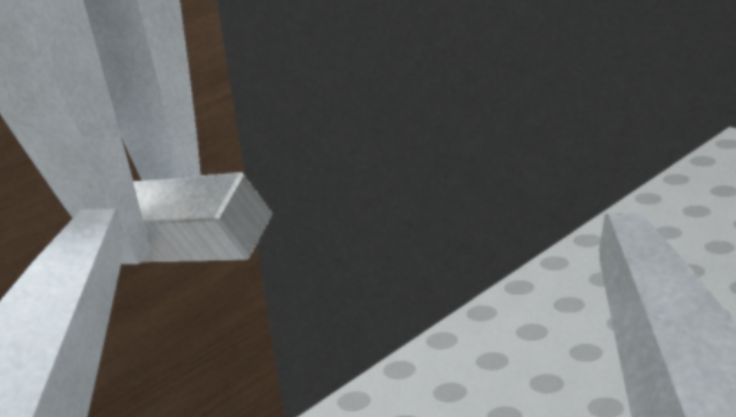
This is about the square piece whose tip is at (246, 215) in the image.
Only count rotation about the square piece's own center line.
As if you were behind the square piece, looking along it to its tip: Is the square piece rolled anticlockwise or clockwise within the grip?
clockwise
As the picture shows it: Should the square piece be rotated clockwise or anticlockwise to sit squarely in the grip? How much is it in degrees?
21.1 degrees clockwise
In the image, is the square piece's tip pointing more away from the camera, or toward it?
toward
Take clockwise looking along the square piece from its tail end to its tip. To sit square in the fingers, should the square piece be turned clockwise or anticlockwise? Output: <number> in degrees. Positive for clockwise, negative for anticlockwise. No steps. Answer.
-21.1
